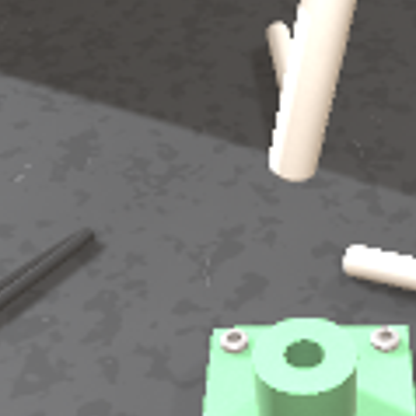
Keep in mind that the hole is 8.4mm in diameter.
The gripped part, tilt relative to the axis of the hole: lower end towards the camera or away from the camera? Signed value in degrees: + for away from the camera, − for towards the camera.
1
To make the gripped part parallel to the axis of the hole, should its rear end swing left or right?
Left
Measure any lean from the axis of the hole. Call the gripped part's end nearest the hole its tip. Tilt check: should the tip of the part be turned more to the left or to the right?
right
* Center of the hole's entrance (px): (304, 354)
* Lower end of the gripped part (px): (291, 170)
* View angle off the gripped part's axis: 55 degrees
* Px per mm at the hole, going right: 4.9
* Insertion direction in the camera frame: [0.03, 0.71, 0.70]
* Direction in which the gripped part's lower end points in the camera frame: [-0.19, 0.69, 0.70]
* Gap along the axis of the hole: 44.8 mm
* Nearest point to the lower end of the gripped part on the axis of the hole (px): (298, 171)
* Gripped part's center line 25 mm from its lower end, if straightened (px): (285, 32)
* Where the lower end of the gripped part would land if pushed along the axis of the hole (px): (298, 353)
